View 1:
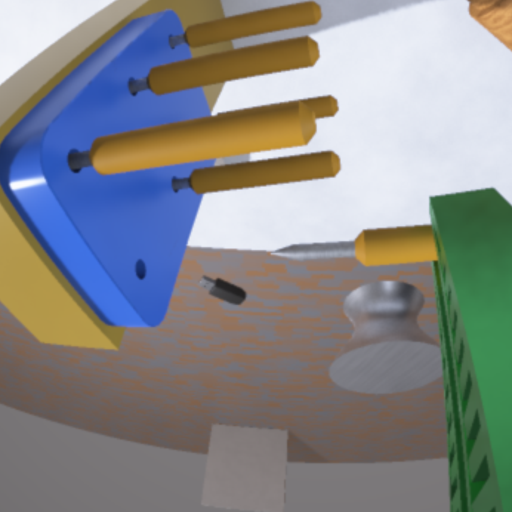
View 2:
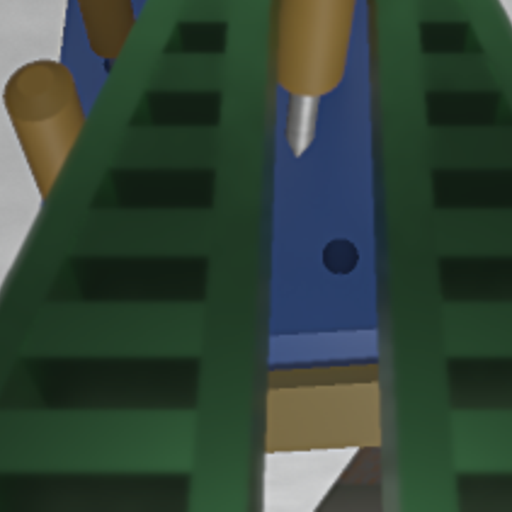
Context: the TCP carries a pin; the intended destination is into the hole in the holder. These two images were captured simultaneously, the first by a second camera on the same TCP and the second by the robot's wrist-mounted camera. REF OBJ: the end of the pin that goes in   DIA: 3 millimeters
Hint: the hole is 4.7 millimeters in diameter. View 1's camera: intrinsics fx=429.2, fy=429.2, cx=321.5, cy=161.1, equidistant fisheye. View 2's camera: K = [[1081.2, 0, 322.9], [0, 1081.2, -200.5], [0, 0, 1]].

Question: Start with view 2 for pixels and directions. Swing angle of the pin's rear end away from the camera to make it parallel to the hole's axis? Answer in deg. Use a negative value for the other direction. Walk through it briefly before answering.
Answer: If it were straight, the pin would be seen about 27° from end-on
It's seen about 28° from end-on
Its rear end leans 28 - 27 = 1° further from the camera, so its tip points nearer to the camera
So: -1
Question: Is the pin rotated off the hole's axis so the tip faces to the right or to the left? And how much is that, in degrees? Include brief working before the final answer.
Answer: Tip at (297, 155)
20 mm back along its center line: (309, 51)
If it were straight, that would be at (293, 51)
The difference has a component of 15.9 px to the right
At about 10.64 px/mm, that's 15.9 / 10.64 = 1.5 mm
Its rear end leans asin(1.5 / 20) = 4° that way, so its tip points to the left
So: 4 degrees left
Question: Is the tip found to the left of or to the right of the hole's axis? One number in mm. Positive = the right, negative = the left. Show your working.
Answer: Tip at (297, 155), hole at (340, 256)
Gap along the axis ≈ 32.7 mm
Pushed straight in, it lands at (301, 278)
Its miss has a component of 39.0 px to the left
Scale that way ≈ 7.75 px/mm
Offset = 39.0 / 7.75 = 5.0 mm
So: -5.0
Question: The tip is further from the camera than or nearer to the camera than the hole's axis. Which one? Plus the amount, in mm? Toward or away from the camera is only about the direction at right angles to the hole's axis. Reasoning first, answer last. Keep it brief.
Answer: View 2: tip at (297, 155), hole at (340, 256)
View 1: tip at (271, 252), hole at (140, 269)
Let g be the gap along the axis, d the offset away from view 2's camera, and s the offset to the right in view 2
s ≈ -5.0 mm
In view 2 it looks 9.8 mm out along the axis: 0.39 g + 0.92 d + 0.04 s = 9.8
In view 1 it looks 24.8 mm out along the axis: 0.85 g + 0.37 d + 0.37 s = 24.8
Solving: g = 32.6 mm, d = -3.0 mm
So: 3.0 mm nearer
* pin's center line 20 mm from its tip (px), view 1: (376, 246)
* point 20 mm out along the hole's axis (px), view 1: (220, 264)
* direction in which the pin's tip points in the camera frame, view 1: [-1.00, 0.07, 0.07]
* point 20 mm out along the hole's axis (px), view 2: (342, 184)
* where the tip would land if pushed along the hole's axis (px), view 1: (127, 262)
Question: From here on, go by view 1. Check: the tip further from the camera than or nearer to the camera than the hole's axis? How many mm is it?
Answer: 5.5 mm nearer
